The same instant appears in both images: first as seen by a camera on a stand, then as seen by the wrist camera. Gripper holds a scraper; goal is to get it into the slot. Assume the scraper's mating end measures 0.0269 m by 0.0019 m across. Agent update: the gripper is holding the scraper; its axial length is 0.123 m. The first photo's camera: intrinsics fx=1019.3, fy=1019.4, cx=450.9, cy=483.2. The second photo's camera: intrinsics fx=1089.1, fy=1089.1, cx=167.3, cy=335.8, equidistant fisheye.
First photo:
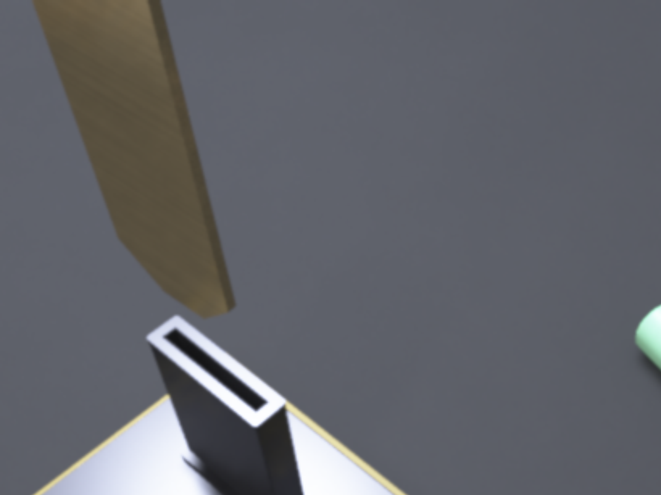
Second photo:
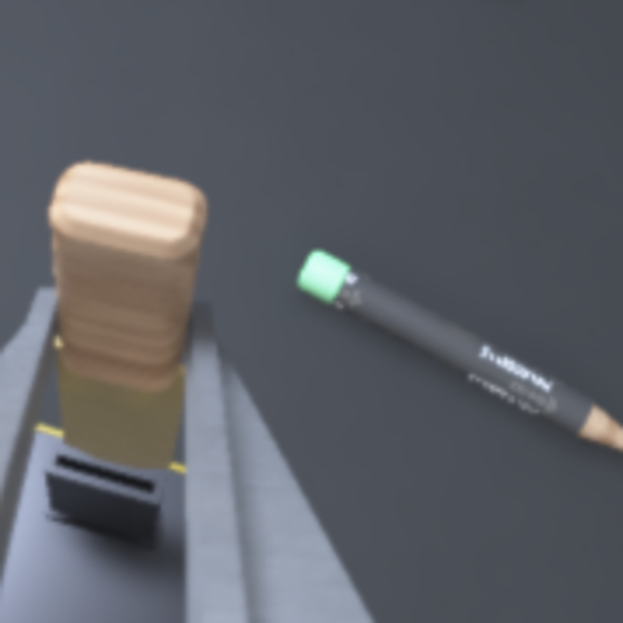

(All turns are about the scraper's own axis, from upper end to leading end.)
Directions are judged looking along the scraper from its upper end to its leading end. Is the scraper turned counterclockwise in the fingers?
No

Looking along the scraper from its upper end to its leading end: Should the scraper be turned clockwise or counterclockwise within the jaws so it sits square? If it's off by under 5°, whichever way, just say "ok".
Counterclockwise

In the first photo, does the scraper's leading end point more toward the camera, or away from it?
Away

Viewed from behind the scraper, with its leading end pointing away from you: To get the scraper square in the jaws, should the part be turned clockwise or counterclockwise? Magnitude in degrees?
Counterclockwise, 8.8°
